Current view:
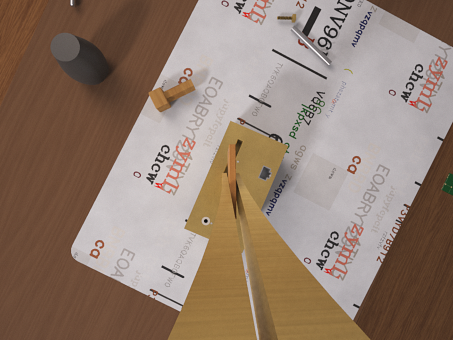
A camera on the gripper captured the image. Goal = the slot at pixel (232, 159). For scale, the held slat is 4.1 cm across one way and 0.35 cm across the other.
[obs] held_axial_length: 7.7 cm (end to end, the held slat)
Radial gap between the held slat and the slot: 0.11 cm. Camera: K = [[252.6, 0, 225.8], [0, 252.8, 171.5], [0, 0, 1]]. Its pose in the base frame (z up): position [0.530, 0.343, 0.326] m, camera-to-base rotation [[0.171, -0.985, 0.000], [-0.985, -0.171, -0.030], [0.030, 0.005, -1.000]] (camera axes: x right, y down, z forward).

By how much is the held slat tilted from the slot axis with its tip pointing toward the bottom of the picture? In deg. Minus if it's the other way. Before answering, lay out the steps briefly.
Tip at (229, 176)
50 mm back along its center line: (231, 179)
If it were straight, that would be at (233, 178)
The difference has a component of 1.1 px toward the bottom of the picture
At about 1.53 px/mm, that's 1.1 / 1.53 = 0.7 mm
Its rear end leans asin(0.7 / 50) = 1° that way, so its tip points toward the top of the picture
=> -1
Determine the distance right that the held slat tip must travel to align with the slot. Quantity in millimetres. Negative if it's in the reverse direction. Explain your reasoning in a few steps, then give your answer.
Tip at (229, 176), slot at (232, 159)
Gap along the axis ≈ 45.3 mm
Pushed straight in, it lands at (228, 175)
Its miss has a component of 4.4 px left
Scale that way ≈ 0.97 px/mm
Offset = 4.4 / 0.97 = 4.5 mm
=> 4.5
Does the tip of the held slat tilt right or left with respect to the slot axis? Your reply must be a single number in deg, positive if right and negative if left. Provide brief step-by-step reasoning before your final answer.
Tip at (229, 176)
50 mm back along its center line: (231, 179)
If it were straight, that would be at (233, 178)
The difference has a component of 1.8 px left
At about 1.53 px/mm, that's 1.8 / 1.53 = 1.2 mm
Its rear end leans asin(1.2 / 50) = 1° that way, so its tip points right
=> 1
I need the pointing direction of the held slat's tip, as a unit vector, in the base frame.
[0.02, -0.02, -1.00]
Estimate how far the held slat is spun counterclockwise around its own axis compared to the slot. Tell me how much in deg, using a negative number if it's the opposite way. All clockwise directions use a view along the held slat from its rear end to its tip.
24
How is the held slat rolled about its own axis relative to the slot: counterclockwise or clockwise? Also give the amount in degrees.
counterclockwise, 24°
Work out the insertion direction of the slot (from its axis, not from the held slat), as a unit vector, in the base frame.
[0.00, 0.00, -1.00]
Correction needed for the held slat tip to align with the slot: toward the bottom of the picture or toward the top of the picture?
up
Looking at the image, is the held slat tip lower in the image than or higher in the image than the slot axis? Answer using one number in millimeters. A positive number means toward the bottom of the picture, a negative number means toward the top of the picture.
16.7
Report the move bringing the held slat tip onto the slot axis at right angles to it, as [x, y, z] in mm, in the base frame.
[17.2, -1.6, 0.0]
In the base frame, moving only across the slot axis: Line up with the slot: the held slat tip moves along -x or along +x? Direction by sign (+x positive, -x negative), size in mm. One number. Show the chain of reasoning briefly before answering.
Move right ≈ 4.5 mm, along [0.17, -0.99, 0.00]
Move toward the bottom of the picture ≈ -16.7 mm, along [-0.99, -0.17, 0.00]
x: 4.5 × 0.17 + -16.7 × -0.99 = 17.3 mm
=> 17.3
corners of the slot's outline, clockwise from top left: (238, 139), (243, 141), (226, 179), (221, 177)
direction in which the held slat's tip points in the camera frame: [-0.01, -0.02, 1.00]
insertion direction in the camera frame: [-0.03, 0.00, 1.00]
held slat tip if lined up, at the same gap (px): (235, 156)
